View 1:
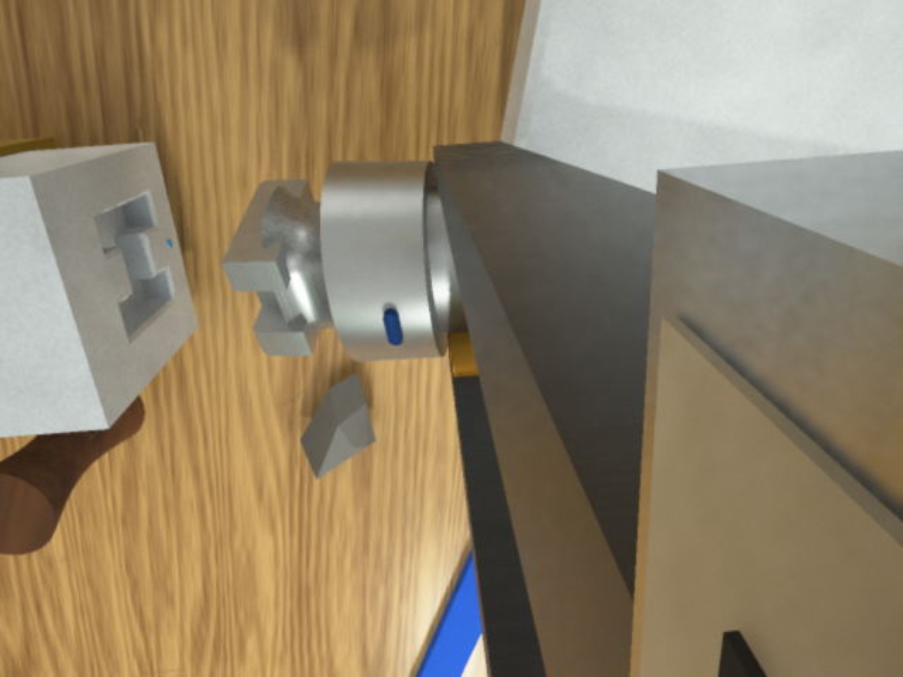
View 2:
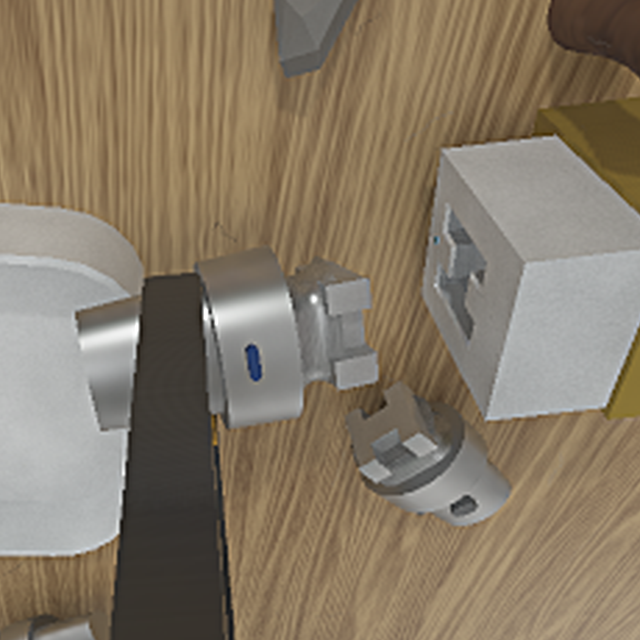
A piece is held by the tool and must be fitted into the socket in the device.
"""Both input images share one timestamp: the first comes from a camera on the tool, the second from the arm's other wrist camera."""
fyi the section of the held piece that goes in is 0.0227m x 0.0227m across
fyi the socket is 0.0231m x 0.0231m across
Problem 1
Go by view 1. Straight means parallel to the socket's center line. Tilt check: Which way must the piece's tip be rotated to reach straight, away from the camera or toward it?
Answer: The tip must be rotated 8° toward the camera.
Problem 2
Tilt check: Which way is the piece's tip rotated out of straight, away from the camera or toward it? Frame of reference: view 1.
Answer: The tip is rotated 8° away from the camera.
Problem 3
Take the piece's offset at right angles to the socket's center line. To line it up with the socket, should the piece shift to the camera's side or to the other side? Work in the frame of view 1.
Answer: the other side
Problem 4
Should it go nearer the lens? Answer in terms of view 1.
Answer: No
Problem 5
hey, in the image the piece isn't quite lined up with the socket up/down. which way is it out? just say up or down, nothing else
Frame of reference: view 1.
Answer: down
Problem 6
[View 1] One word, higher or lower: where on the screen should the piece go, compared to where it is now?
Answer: higher
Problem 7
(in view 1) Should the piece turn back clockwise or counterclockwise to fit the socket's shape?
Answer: clockwise
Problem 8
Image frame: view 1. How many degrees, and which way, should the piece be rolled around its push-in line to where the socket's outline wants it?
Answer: 24° clockwise.
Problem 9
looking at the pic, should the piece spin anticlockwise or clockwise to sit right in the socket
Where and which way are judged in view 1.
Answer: clockwise
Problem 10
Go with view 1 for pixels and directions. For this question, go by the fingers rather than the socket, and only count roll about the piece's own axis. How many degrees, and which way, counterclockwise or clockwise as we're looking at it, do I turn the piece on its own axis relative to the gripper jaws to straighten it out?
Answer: 24 degrees clockwise
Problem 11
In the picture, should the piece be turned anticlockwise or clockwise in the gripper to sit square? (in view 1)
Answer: clockwise
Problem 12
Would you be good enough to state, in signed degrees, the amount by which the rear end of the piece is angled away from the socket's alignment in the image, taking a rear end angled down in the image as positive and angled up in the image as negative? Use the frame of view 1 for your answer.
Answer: +3°
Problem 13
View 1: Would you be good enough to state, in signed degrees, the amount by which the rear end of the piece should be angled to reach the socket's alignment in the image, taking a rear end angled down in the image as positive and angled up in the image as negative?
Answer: -3°
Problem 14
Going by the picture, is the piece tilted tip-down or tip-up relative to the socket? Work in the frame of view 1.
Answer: tip-up
